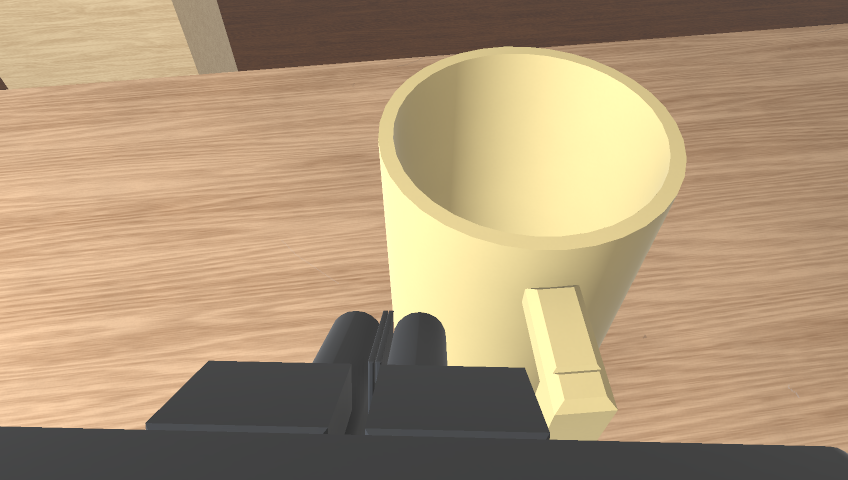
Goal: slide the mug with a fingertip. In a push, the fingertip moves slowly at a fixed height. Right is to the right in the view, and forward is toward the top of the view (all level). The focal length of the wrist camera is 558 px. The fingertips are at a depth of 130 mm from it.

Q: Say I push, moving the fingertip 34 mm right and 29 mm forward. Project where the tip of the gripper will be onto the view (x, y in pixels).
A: (521, 259)

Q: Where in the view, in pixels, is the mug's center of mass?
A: (507, 286)

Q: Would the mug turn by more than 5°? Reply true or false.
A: true
